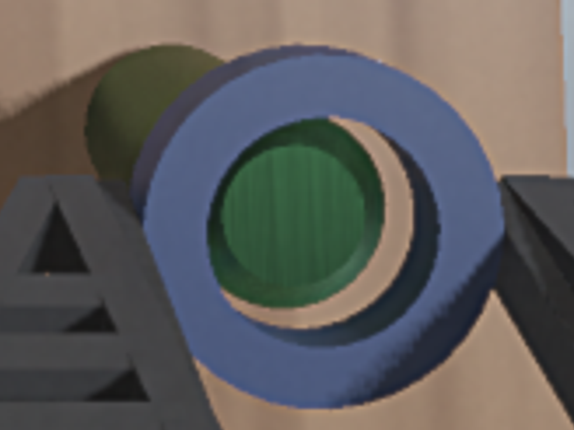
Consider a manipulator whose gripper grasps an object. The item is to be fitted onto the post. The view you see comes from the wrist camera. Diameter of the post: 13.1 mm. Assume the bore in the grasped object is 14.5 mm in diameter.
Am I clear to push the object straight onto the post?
Yes. It's lined up and straight, so push it straight on.
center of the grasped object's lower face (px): [300, 216]
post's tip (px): [293, 216]
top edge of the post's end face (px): [294, 145]
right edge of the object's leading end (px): [474, 216]
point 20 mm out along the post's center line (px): [402, 293]
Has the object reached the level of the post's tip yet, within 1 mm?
yes
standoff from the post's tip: 0.2 mm
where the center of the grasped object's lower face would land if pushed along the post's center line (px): [299, 215]
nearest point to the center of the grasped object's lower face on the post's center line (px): [294, 216]
